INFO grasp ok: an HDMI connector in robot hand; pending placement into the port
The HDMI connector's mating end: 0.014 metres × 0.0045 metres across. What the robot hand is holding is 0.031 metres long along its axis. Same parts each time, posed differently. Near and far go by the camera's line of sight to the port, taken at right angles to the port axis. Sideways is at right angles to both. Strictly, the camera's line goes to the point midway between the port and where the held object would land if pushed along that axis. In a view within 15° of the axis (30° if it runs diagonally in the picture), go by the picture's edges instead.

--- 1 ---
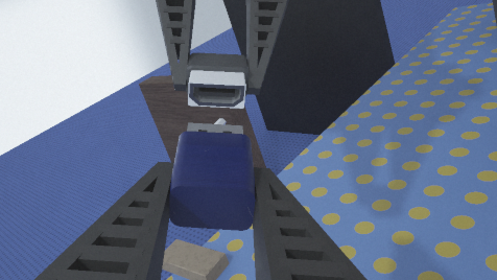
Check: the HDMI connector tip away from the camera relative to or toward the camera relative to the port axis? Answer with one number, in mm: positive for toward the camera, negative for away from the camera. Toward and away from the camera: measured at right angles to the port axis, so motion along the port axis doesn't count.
0.0

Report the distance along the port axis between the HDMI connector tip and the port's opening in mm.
22.4 mm

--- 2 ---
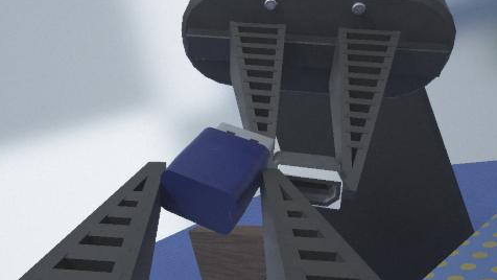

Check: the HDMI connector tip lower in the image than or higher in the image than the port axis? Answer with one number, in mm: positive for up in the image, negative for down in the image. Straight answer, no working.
16.0

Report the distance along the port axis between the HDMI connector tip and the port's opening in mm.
10.3 mm

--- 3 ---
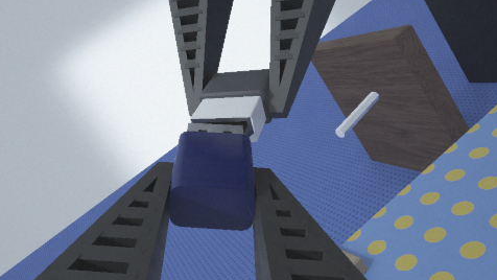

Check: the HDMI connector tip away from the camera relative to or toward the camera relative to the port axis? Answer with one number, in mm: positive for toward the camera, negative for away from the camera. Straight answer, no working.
0.3

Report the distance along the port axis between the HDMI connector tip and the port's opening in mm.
2.4 mm
